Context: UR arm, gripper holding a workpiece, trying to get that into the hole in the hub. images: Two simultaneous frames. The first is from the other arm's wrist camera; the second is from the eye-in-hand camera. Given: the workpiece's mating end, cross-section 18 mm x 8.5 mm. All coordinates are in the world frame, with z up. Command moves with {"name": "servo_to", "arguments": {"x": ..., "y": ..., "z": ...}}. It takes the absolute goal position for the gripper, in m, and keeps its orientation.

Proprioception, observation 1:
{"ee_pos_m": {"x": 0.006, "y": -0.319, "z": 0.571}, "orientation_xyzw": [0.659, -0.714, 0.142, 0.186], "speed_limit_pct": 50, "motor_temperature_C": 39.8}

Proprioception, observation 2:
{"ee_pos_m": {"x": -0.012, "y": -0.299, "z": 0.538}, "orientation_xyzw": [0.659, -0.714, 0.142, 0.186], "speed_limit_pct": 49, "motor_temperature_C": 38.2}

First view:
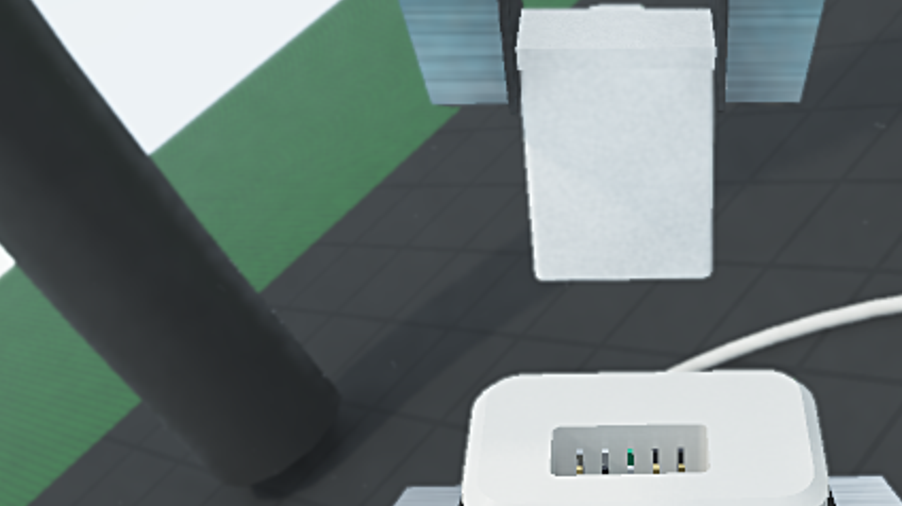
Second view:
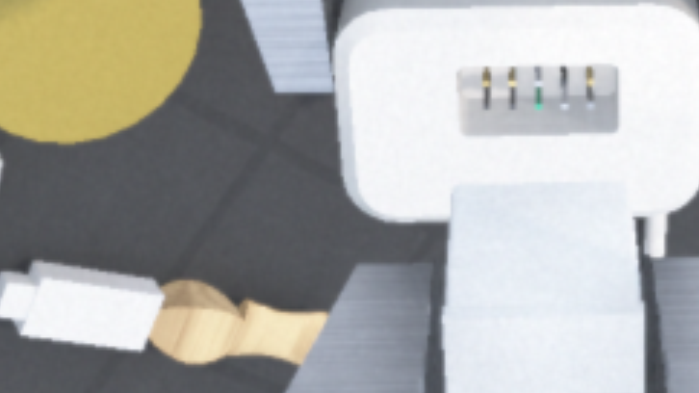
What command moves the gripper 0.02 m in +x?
{"name": "servo_to", "arguments": {"x": 0.008, "y": -0.299, "z": 0.538}}
